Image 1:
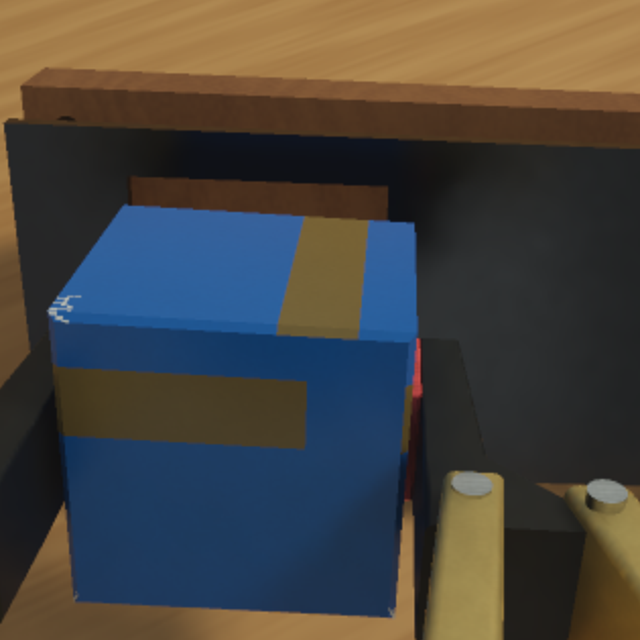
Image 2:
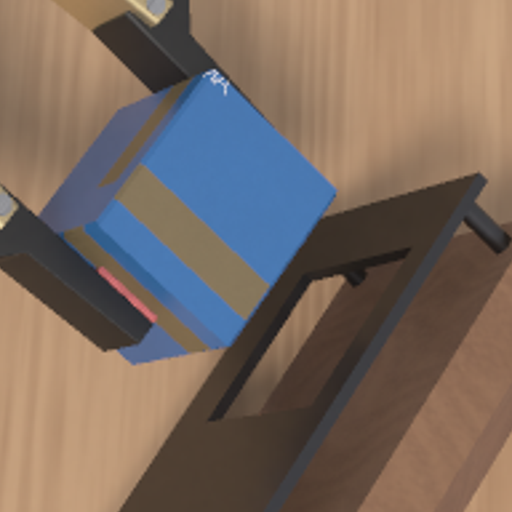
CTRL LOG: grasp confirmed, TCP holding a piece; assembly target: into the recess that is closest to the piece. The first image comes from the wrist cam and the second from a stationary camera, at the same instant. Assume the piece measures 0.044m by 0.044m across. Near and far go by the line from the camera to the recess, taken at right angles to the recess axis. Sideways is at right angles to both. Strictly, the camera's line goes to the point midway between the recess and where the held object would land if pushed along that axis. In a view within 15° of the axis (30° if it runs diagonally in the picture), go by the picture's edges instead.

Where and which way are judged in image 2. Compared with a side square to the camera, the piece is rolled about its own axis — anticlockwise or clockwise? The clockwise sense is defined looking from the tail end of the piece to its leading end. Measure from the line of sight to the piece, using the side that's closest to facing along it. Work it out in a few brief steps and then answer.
Across its leading end, its midline runs from (183, 355) to (285, 211)
Square to the camera, that would run from (169, 352) to (301, 212)
So it's rolled about 25° anticlockwise
Answer: anticlockwise
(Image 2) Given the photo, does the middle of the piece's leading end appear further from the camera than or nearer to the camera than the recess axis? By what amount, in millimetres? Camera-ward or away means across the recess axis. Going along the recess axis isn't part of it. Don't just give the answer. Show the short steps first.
Image 2: leading end at (234, 282), recess at (306, 336)
Image 1: leading end at (269, 341), recess at (259, 300)
Let g be the gap along the axis, d the offset away from image 2's camera, and s the offset downward in image 2
s ≈ 2.1 mm
In image 2 it looks 19.6 mm out along the axis: 0.94 g + 0.35 d = 19.6
In image 1 it looks 5.9 mm out along the axis: 0.42 g + 0.88 d + 0.2 s = 5.9
Solving: g = 22.5 mm, d = -4.5 mm
Answer: nearer, 4.5 mm
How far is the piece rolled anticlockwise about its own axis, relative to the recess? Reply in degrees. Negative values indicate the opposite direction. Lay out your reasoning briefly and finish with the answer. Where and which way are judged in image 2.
Across its leading end, its midline runs from (183, 355) to (285, 211)
Matched to the recess, that would run from (184, 355) to (284, 212)
So it's rolled about 1° clockwise
Answer: -1
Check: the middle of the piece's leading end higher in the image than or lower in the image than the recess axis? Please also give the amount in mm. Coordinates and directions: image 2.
lower, 2.1 mm
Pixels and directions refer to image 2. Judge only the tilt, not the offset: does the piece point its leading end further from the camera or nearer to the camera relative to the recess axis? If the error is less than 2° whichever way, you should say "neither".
neither
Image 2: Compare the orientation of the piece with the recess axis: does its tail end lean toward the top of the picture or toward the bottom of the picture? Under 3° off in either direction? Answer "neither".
neither
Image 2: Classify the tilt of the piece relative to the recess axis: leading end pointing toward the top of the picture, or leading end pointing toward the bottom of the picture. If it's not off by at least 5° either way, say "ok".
ok
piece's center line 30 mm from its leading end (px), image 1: (243, 441)
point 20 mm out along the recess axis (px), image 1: (247, 351)
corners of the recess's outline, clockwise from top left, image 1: (126, 176), (388, 186), (379, 412), (142, 405)
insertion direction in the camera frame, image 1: [-0.02, -0.43, 0.90]
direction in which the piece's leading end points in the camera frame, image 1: [0.00, -0.43, 0.90]
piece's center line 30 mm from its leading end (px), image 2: (138, 190)
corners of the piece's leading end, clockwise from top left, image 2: (238, 225), (335, 197), (230, 346), (139, 364)
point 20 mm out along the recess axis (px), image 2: (244, 279)
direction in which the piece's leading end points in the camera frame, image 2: [0.70, 0.63, 0.35]
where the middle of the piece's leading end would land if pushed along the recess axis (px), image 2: (306, 348)
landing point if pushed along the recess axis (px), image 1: (281, 284)
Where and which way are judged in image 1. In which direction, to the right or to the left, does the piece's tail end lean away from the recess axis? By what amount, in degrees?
left, 1°
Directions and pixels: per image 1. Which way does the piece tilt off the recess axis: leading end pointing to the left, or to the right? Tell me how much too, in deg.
right, 1°
